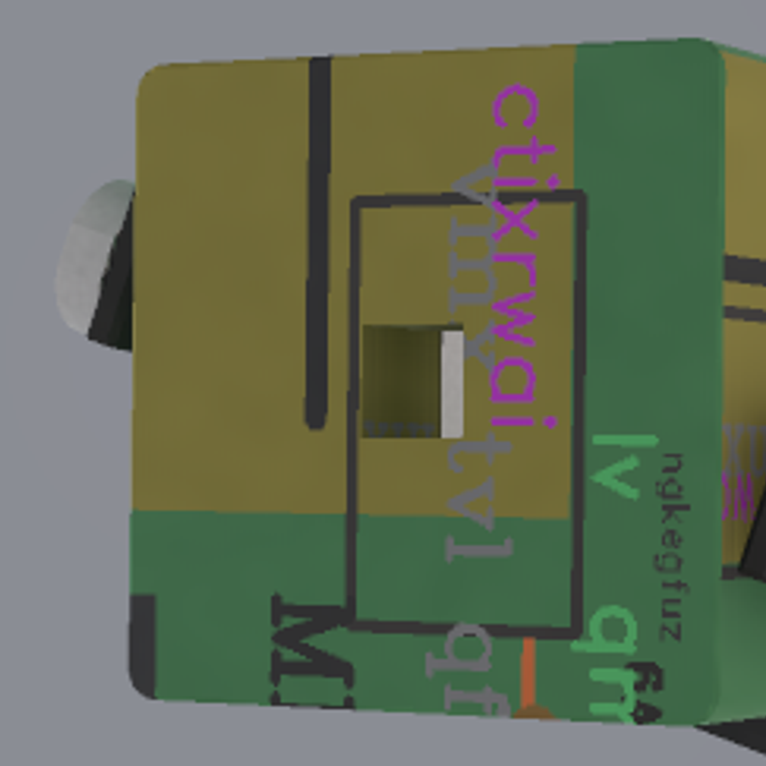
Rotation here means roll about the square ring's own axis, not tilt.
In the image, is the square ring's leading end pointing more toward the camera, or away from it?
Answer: Toward
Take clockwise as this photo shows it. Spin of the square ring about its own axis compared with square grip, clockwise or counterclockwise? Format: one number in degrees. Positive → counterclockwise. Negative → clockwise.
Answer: 17
